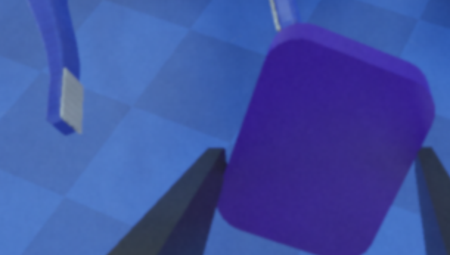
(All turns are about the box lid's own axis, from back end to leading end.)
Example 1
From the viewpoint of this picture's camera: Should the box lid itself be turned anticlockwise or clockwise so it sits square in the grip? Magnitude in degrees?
22° anticlockwise
